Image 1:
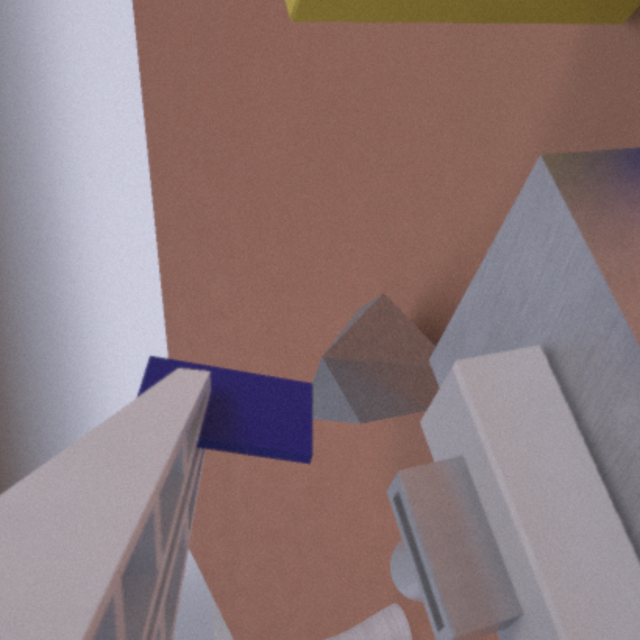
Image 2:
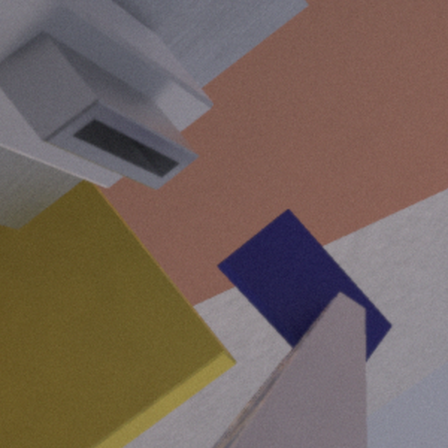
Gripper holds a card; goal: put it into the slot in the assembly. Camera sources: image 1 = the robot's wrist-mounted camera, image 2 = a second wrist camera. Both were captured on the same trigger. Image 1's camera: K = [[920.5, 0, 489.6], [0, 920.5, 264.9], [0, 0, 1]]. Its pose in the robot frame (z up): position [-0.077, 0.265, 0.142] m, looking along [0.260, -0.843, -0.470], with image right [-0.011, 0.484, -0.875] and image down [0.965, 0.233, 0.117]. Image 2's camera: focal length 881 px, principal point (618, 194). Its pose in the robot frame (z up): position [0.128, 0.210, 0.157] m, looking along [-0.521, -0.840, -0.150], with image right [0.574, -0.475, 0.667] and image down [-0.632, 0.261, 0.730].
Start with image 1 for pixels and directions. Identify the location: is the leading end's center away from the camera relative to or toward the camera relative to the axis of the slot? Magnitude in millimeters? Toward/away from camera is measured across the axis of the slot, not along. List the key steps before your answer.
Image 1: leading end at (312, 421), slot at (417, 559)
Image 2: leading end at (254, 235), slot at (131, 150)
Let g be the gap along the axis, d the offset away from image 1's camera, and s the offset downward in image 1
s ≈ -29.2 mm
In image 1 it looks 13.2 mm out along the axis: 0.94 g + 0.34 d + 0.03 s = 13.2
In image 2 it looks 7.5 mm across the axis (right is positive): 0.99 d + 0.1 s = 7.5
Solving: g = 11.2 mm, d = 10.5 mm
So: Away, 10.5 mm

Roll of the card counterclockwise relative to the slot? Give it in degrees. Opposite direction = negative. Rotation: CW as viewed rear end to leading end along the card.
28

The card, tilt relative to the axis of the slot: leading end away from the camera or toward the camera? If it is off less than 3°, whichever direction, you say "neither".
Toward

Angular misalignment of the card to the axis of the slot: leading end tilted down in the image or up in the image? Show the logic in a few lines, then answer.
Leading end at (312, 421)
30 mm back along its center line: (149, 395)
If it were straight, that would be at (148, 454)
The difference has a component of 59.8 px up in the image
At about 5.55 px/mm, that's 59.8 / 5.55 = 10.8 mm
Its rear end leans asin(10.8 / 30) = 21° that way, so its leading end points down in the image
So: Down
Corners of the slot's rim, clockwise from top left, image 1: (398, 490), (444, 626), (438, 632), (393, 498)
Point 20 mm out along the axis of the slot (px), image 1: (311, 590)
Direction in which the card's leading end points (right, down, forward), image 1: [0.94, 0.20, 0.28]
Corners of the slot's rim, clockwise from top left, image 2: (71, 135), (94, 118), (180, 163), (161, 177)
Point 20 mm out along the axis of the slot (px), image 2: (207, 245)
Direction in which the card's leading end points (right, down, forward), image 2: [-0.60, -0.77, -0.22]
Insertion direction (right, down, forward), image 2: [-0.67, -0.73, 0.15]
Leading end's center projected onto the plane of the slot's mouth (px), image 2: (219, 191)
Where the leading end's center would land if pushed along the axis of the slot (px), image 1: (366, 410)
